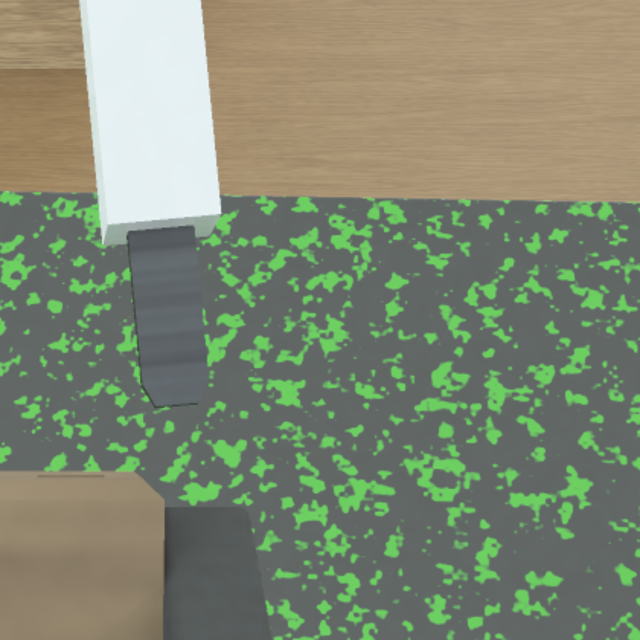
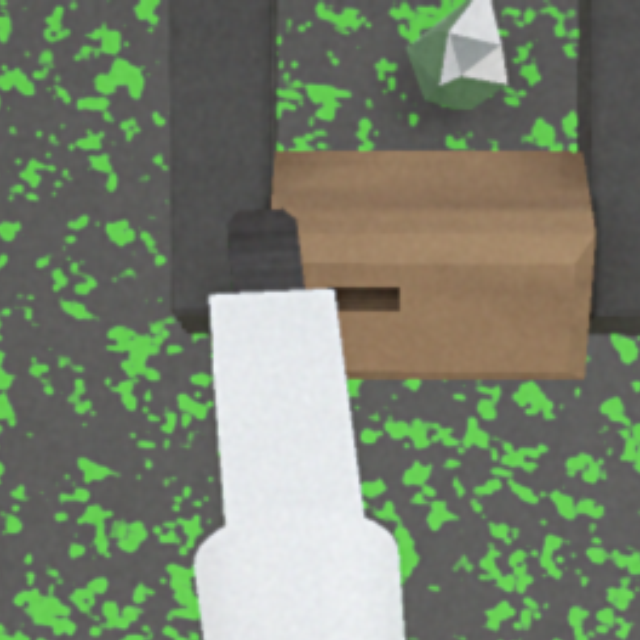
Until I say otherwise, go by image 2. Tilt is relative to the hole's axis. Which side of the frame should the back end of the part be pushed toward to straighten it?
Left

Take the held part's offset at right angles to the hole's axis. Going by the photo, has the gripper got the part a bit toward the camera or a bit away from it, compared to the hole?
A bit toward the camera, 9.8 mm.

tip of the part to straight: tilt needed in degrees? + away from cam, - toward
+9°

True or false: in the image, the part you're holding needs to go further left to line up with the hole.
False

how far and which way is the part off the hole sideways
8.2 mm left
